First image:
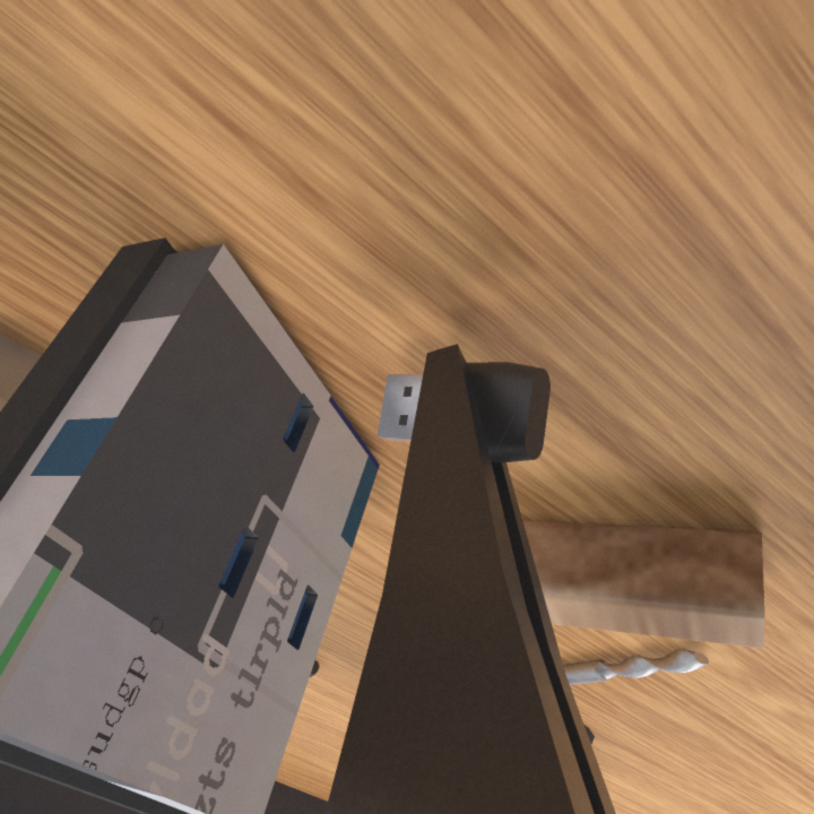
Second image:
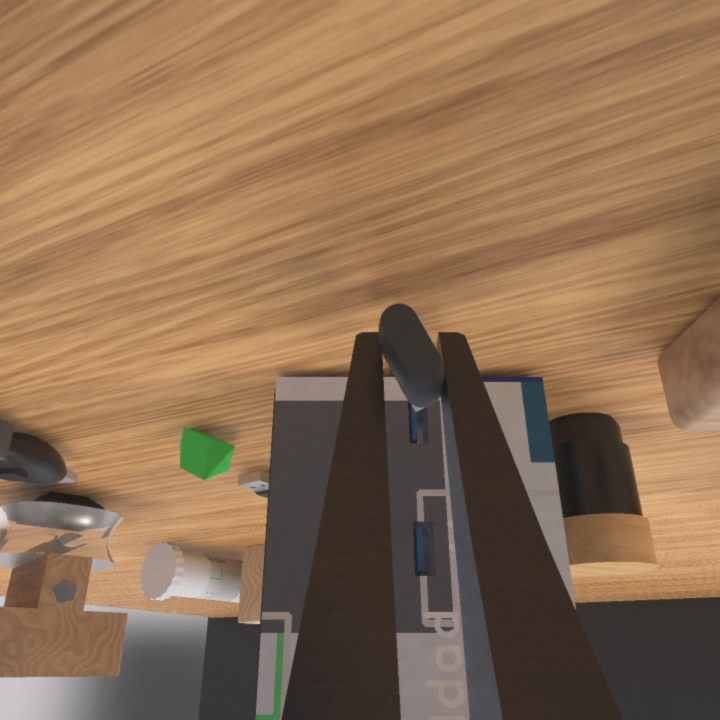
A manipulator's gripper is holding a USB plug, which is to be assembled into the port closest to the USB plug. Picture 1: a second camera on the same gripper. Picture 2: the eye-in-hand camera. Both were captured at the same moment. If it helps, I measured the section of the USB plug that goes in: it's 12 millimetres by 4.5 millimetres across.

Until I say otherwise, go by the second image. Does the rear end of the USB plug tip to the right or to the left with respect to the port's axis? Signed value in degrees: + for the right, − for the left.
-3
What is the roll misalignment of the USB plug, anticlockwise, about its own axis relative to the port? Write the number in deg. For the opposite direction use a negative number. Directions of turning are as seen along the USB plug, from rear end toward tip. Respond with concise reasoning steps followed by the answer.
Across its tip, its midline runs from (402, 389) to (420, 379)
Matched to the port, that would run from (401, 384) to (421, 384)
So it's rolled about 26° anticlockwise
Answer: +26
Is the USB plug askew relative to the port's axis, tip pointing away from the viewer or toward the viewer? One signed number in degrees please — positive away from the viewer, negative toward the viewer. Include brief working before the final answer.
If it were straight, the USB plug would be seen about 25° from end-on
It's seen about 14° from end-on
Its rear end leans 25 - 14 = 11° toward the viewer, so its tip points away from the viewer
Answer: +11
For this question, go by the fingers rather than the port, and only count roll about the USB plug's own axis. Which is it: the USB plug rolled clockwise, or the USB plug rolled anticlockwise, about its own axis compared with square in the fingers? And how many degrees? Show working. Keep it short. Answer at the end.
Across its tip, its midline runs from (402, 389) to (420, 379)
Square in the fingers, that would run from (401, 384) to (421, 384)
So it's rolled about 27° anticlockwise
Answer: Anticlockwise, 27°
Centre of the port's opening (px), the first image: (298, 422)
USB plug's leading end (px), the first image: (388, 407)
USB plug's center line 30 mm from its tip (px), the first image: (532, 413)
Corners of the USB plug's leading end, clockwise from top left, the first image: (386, 373), (400, 379), (390, 440), (376, 436)
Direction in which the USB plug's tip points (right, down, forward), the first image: [-0.79, -0.04, 0.61]
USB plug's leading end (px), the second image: (411, 384)
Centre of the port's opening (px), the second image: (418, 420)
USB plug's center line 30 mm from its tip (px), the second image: (410, 342)
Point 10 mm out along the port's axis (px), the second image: (422, 405)
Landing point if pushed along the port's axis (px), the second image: (404, 420)
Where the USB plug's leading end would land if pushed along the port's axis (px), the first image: (290, 412)
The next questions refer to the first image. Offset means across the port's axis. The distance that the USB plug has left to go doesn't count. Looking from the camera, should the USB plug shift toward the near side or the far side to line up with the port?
Far side
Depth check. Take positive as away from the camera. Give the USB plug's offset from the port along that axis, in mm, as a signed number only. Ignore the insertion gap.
-2.7
